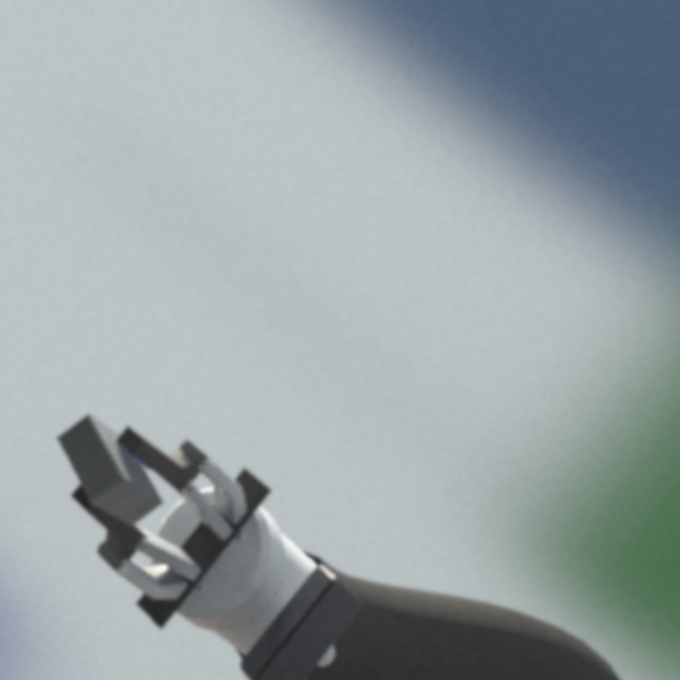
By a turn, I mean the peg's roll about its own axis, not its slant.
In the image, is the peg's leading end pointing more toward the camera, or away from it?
toward
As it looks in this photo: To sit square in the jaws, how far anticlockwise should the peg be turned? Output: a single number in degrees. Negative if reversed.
17
